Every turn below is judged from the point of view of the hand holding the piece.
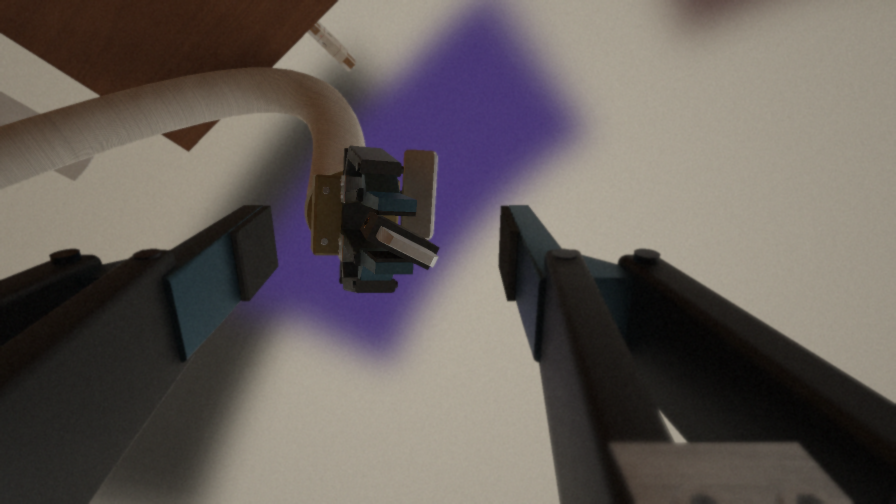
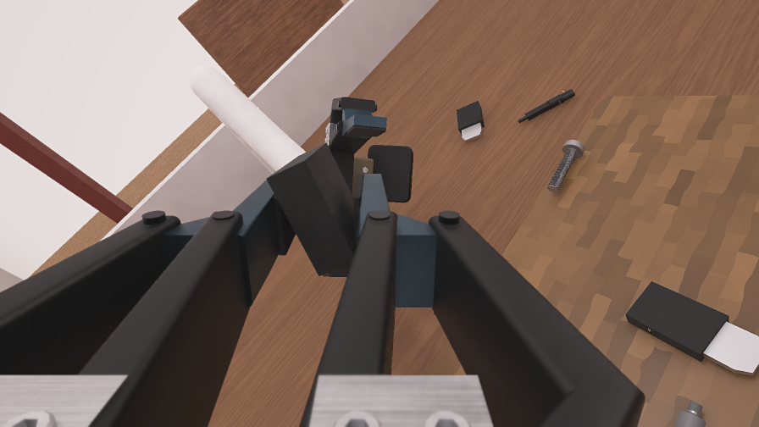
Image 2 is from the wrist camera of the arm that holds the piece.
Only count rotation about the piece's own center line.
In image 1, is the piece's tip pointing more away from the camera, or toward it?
toward
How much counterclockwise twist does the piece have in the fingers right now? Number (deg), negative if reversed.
25
